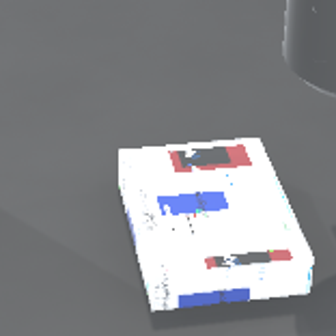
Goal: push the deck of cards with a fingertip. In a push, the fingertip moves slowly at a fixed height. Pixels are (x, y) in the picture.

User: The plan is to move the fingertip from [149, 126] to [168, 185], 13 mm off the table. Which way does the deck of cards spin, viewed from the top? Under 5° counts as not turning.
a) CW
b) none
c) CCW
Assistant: c

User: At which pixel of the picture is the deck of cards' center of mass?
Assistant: [209, 217]

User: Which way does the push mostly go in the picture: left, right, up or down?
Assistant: down
